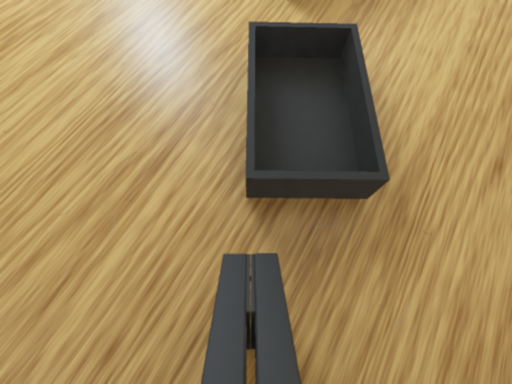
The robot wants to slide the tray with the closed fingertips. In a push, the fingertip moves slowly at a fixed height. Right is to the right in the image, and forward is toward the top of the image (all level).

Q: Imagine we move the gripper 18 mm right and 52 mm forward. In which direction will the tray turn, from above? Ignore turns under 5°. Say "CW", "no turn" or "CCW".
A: no turn

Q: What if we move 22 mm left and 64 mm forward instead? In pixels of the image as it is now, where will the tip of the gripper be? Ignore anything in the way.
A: (209, 142)

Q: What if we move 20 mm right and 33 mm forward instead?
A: (293, 199)
